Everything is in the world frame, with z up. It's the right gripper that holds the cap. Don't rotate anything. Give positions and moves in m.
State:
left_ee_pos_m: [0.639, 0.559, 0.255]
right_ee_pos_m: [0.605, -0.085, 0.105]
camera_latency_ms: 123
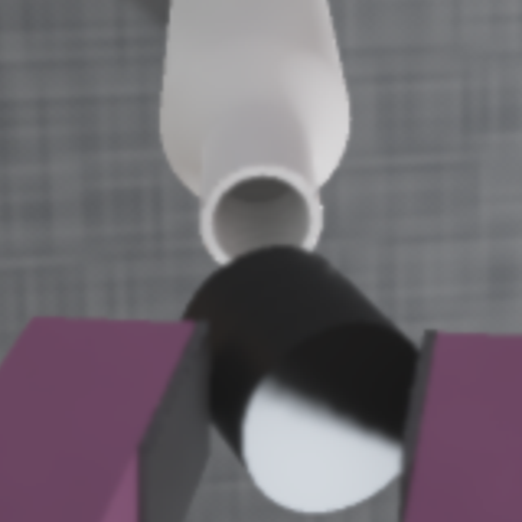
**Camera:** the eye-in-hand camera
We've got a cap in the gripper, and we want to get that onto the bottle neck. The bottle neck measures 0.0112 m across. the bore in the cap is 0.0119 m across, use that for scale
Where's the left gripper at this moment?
[0.639, 0.559, 0.255]
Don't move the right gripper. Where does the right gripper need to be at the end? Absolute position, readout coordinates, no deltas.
[0.605, -0.085, 0.105]
